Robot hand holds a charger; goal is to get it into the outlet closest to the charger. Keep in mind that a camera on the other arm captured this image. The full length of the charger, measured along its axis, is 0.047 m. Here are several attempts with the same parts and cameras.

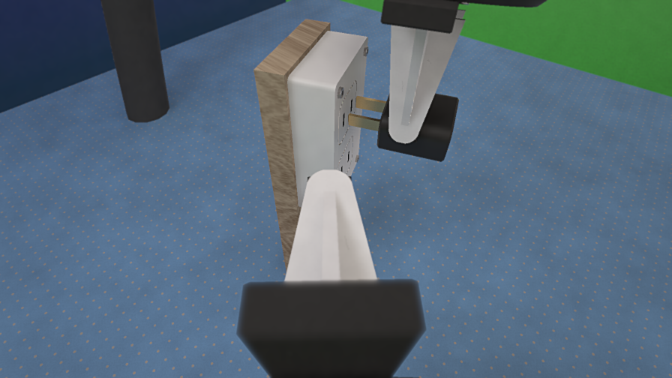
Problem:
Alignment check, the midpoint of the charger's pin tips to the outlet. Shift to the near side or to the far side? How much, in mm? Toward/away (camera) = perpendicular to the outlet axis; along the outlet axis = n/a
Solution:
near side, 2 mm
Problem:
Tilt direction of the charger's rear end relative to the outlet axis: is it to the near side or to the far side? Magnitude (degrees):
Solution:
0 degrees
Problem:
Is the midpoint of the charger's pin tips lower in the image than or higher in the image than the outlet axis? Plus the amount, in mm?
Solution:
higher, 2 mm
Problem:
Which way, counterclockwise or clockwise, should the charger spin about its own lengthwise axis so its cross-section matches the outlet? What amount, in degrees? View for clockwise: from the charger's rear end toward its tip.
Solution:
clockwise, 9 degrees
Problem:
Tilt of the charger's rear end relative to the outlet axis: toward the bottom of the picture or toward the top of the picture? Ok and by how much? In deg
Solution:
0 degrees
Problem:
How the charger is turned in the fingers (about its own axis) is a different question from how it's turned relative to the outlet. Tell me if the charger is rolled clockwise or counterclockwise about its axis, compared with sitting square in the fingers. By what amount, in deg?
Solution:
counterclockwise, 23 degrees
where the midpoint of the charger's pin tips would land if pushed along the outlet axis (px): (349, 109)
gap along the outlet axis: 2 mm

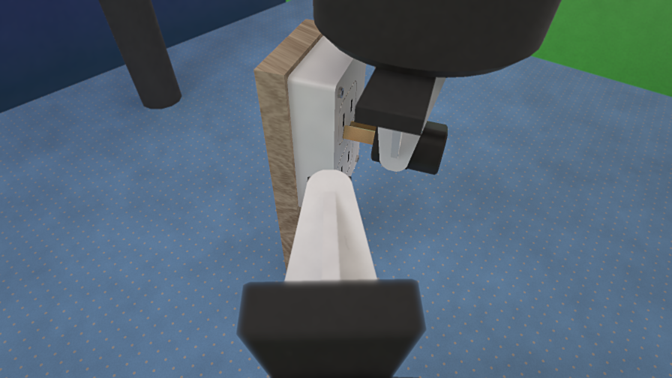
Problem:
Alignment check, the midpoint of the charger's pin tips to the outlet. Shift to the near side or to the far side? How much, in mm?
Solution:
near side, 5 mm
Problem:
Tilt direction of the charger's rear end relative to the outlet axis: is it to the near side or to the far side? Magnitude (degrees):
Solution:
0 degrees
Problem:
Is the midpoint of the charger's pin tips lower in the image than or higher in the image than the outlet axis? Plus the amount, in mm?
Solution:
lower, 8 mm
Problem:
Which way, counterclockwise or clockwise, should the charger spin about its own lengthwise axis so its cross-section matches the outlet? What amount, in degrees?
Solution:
counterclockwise, 24 degrees
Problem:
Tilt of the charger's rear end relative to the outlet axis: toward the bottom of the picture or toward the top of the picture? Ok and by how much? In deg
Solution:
0 degrees
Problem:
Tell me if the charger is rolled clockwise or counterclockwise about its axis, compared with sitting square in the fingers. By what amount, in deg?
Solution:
clockwise, 24 degrees
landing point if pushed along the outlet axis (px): (346, 129)
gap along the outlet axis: 0 mm

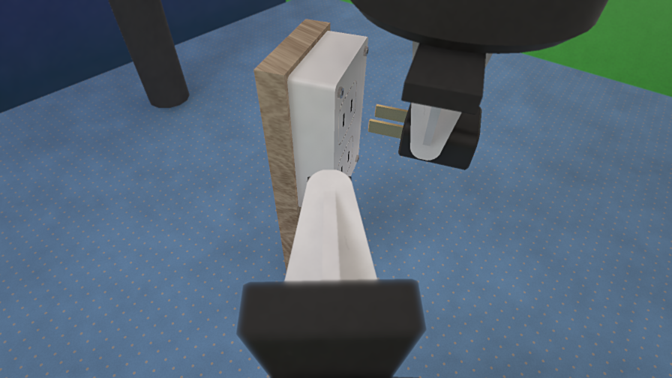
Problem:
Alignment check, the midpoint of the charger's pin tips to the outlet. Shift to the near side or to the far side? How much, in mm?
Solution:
0 mm
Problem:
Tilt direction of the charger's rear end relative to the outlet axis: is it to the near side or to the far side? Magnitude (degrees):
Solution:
0 degrees
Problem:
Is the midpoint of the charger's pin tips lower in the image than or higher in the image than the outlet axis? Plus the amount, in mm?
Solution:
0 mm
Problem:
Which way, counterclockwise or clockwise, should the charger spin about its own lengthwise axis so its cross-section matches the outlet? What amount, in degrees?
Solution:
0 degrees
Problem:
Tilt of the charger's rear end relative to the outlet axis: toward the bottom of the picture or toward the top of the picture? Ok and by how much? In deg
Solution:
0 degrees
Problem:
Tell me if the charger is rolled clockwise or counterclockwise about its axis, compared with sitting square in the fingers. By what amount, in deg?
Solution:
0 degrees
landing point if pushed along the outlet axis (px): (347, 112)
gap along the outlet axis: 12 mm
